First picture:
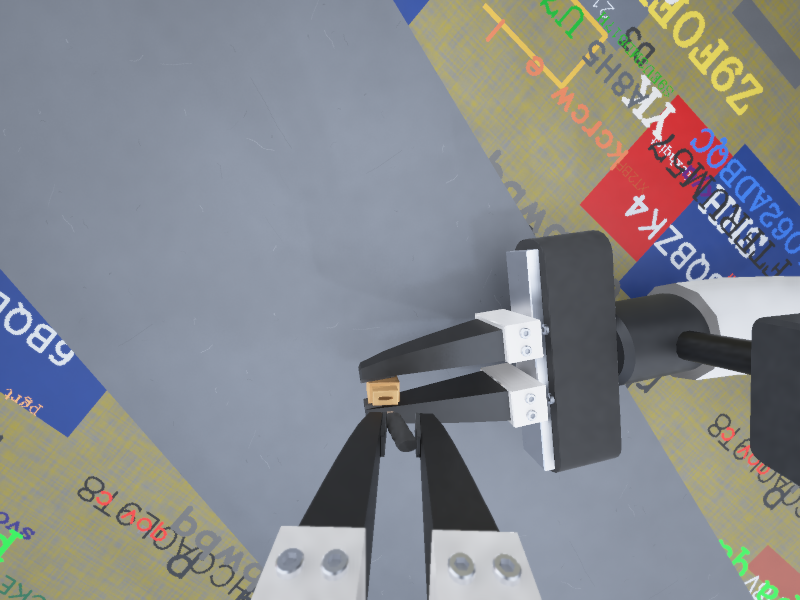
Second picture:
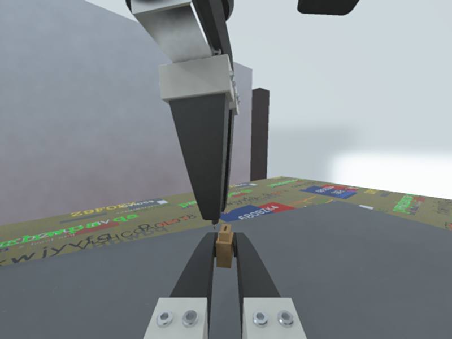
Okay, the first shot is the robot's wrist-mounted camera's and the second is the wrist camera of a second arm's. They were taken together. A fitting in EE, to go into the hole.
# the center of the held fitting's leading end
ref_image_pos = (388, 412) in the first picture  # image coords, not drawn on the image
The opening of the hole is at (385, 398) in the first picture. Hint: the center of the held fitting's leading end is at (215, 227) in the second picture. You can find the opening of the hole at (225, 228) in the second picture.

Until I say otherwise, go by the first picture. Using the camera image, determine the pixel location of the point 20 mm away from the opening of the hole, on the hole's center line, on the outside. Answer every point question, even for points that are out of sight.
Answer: (391, 419)
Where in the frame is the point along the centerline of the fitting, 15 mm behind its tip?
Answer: (398, 428)
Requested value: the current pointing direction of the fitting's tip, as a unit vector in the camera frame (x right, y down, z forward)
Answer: [-0.28, -0.10, 0.95]
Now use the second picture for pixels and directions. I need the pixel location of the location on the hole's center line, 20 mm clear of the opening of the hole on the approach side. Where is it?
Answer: (225, 198)
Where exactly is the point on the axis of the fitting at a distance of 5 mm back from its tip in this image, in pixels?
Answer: (215, 221)
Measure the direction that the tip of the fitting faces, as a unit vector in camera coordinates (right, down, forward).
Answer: [0.01, 0.94, 0.34]
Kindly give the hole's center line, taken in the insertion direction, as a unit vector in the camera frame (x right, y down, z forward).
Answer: [0.00, 0.98, 0.21]
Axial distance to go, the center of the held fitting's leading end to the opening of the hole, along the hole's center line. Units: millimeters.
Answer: 0.4 mm
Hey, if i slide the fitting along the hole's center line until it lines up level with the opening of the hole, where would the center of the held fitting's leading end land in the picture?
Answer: (215, 228)
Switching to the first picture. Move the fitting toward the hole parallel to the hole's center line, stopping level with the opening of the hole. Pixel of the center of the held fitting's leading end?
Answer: (388, 412)
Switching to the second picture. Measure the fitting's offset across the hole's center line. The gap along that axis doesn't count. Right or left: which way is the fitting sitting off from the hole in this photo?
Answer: left
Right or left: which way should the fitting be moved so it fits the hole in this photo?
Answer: right
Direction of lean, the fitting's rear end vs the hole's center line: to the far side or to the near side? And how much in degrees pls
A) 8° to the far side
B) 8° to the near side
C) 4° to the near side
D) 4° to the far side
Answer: B
